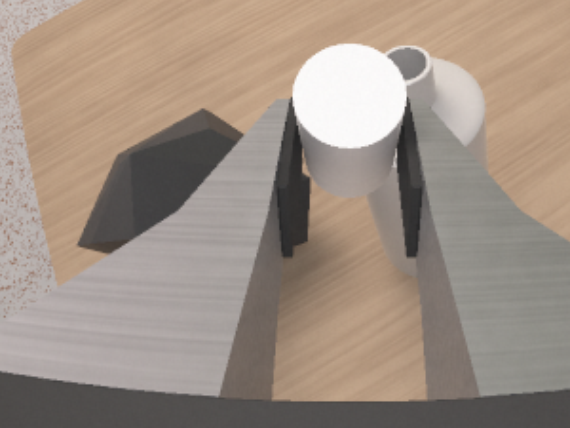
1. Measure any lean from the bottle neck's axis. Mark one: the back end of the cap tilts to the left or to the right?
right
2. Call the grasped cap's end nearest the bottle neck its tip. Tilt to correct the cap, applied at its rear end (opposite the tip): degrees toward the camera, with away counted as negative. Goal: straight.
-20°
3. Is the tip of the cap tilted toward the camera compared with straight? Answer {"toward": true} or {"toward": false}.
{"toward": false}
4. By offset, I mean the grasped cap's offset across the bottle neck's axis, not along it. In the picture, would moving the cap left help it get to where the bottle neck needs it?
No
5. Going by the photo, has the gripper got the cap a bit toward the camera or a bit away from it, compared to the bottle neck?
A bit toward the camera, 37 mm.
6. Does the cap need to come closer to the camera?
No.
